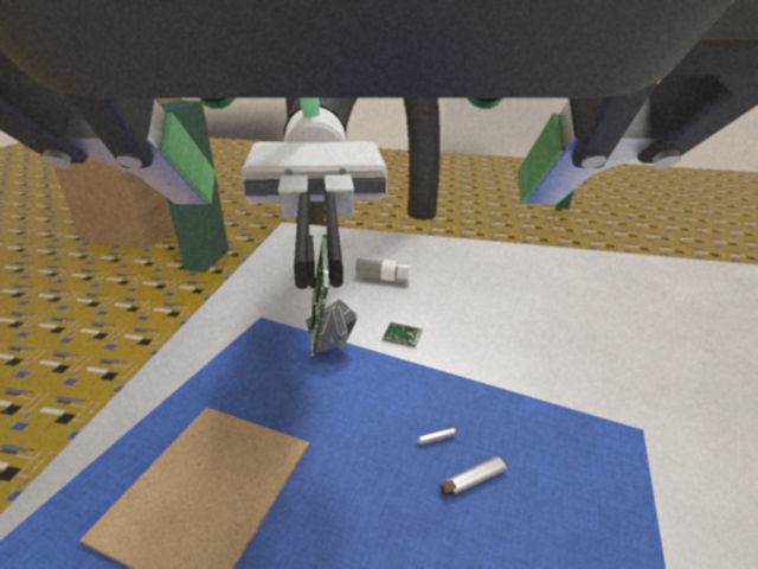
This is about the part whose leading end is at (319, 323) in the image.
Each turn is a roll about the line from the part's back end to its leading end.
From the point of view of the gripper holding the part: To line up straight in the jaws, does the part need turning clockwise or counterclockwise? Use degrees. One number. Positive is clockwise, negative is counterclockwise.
11
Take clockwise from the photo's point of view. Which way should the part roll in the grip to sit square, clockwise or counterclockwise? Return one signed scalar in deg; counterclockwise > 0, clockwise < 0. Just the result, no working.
11
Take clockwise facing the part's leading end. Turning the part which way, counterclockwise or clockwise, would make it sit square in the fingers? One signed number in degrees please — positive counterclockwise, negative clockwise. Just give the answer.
11
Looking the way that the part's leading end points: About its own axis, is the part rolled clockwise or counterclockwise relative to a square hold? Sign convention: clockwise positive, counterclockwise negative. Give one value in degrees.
-11
